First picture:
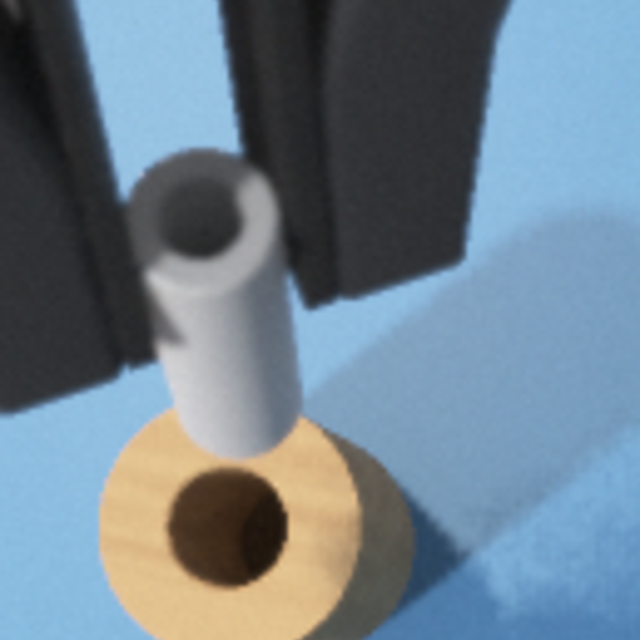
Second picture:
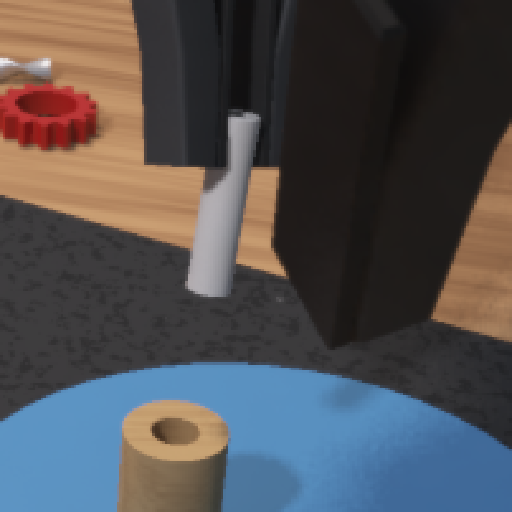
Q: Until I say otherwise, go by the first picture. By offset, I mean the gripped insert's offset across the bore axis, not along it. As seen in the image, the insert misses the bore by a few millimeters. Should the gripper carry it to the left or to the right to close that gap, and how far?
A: To the left, 6.1 mm
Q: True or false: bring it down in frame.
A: True
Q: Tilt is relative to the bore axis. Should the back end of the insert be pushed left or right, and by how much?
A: Left, 8°
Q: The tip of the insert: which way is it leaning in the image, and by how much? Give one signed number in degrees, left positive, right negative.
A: 8°
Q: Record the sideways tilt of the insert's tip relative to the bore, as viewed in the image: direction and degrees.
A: Left, 8°
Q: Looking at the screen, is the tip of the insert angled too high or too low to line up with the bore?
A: Too low
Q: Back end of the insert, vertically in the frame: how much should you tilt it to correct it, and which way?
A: 11°, down
